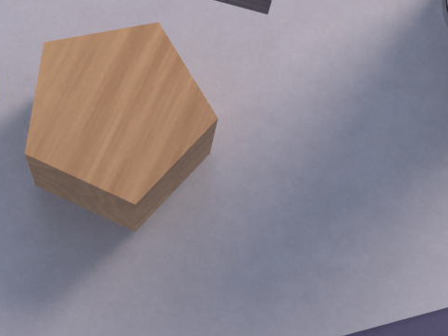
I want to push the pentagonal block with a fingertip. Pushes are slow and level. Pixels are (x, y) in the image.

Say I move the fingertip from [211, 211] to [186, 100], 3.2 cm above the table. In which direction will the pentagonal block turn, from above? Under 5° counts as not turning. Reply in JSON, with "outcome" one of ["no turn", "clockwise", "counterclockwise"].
{"outcome": "counterclockwise"}
